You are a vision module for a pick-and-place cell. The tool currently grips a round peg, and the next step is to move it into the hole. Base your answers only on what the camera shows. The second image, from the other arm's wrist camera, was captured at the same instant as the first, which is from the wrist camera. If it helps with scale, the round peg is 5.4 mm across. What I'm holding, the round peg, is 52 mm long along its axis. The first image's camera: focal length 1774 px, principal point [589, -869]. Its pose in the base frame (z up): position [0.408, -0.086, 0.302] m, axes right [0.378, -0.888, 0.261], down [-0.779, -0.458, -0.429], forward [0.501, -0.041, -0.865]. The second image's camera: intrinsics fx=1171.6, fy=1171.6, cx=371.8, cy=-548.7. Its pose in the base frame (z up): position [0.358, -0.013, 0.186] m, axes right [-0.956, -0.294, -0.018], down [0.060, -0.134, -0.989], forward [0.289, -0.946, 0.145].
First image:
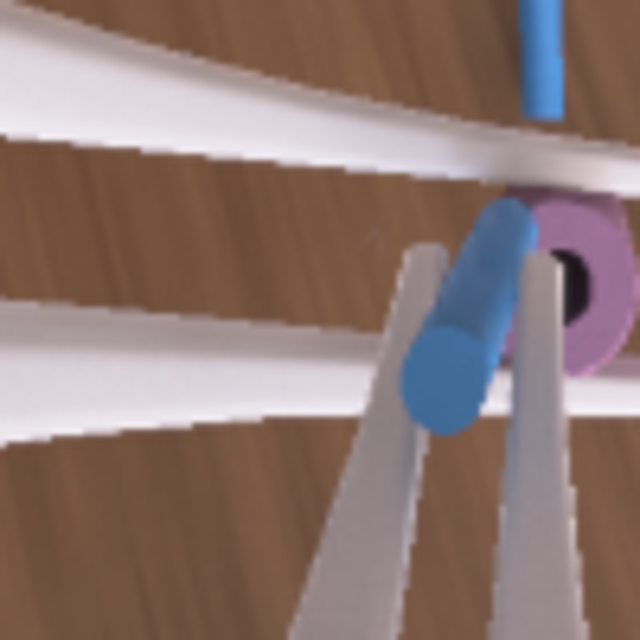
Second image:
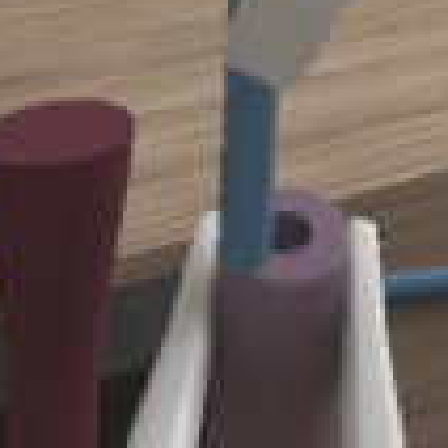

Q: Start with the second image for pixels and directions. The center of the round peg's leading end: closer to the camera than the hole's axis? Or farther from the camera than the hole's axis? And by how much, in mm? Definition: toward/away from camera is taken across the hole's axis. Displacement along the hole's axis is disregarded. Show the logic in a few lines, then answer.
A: Tip at [243, 250], hole at [284, 231]
Gap along the axis ≈ 2.1 mm
Pushed straight in, it lands at [242, 270]
Its miss has a component of 38.6 px closer to the camera
Scale that way ≈ 7.65 px/mm
Offset = 38.6 / 7.65 = 5.0 mm
Answer: Closer, 5.0 mm
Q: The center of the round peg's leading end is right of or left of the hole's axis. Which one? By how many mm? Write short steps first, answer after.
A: Tip at [243, 250], hole at [284, 231]
Gap along the axis ≈ 2.1 mm
Pushed straight in, it lands at [242, 270]
Its miss has a component of 40.5 px left
Scale that way ≈ 9.91 px/mm
Offset = 40.5 / 9.91 = 4.1 mm
Answer: Left, 4.1 mm
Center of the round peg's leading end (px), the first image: [505, 233]
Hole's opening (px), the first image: [560, 287]
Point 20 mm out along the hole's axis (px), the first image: [561, 337]
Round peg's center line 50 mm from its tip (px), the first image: [448, 370]
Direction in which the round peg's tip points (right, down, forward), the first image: [0.03, 0.40, 0.92]
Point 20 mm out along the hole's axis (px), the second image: [294, 48]
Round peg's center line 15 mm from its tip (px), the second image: [250, 111]
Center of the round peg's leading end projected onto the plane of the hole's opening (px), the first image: [506, 229]
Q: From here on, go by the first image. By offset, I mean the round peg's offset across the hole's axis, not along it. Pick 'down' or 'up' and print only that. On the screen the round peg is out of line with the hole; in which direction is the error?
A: up
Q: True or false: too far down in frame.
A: False
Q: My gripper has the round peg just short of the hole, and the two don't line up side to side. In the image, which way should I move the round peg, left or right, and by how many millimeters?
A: Right, 4.8 mm
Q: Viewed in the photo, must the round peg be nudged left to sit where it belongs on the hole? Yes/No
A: No
